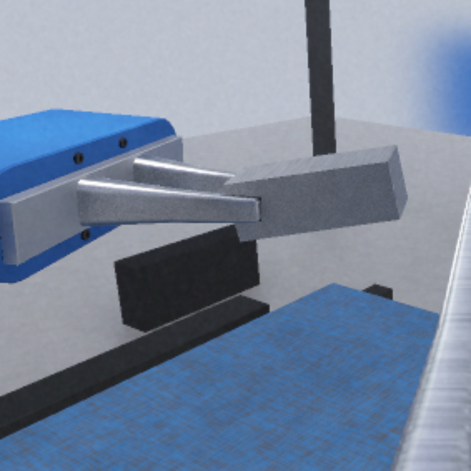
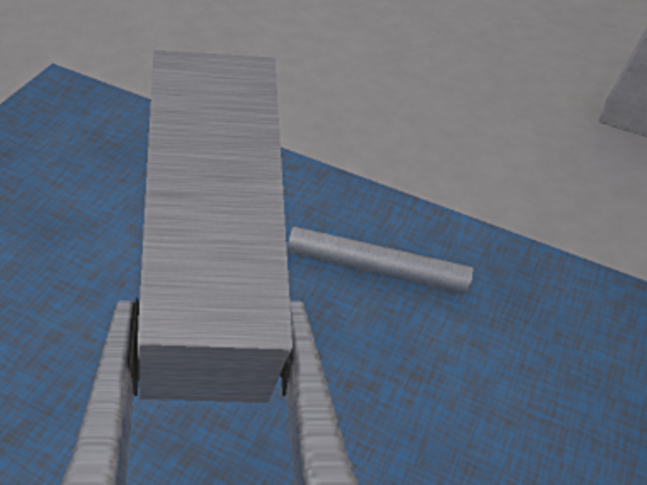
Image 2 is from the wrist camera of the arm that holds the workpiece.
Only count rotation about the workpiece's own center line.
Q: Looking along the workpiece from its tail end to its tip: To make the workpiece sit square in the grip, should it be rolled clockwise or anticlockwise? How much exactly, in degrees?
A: Anticlockwise, 4.5 deg

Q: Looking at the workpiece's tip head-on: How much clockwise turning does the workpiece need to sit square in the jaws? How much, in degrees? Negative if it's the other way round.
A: 4.5

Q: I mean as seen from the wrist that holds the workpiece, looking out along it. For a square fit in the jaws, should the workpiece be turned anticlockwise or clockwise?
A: Anticlockwise
